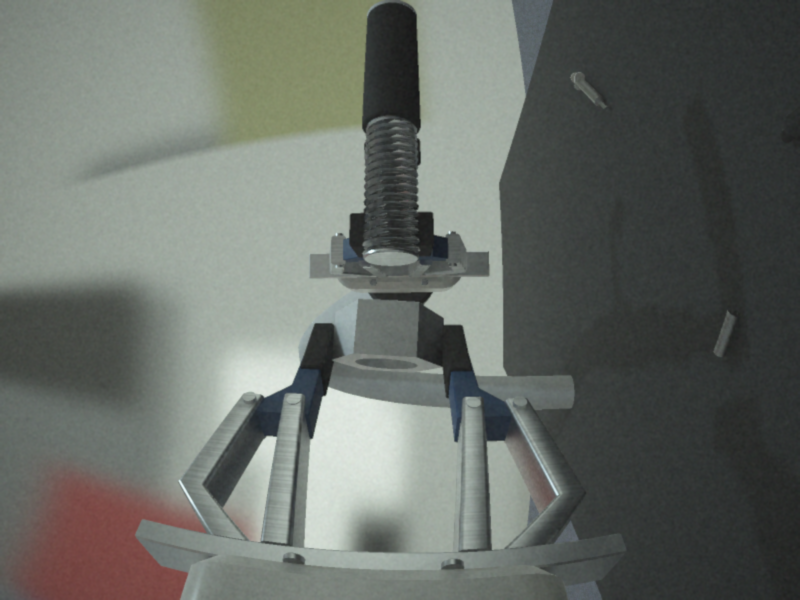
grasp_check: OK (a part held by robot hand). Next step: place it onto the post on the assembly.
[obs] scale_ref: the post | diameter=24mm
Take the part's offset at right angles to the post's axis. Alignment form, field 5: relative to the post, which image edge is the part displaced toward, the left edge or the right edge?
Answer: Left edge
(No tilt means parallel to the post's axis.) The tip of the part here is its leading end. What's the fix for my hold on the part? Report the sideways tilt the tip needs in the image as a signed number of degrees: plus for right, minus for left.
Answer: -4°
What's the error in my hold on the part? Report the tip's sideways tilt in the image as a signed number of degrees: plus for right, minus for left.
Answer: 4°
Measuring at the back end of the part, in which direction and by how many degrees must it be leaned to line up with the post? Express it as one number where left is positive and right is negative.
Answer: -4°
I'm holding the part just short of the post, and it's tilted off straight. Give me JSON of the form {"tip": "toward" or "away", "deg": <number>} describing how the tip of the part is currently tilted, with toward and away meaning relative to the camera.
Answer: {"tip": "away", "deg": 8}
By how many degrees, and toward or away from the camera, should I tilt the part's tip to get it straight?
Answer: 8 degrees, toward the camera.
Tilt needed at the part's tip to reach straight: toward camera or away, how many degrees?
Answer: Toward, 8°
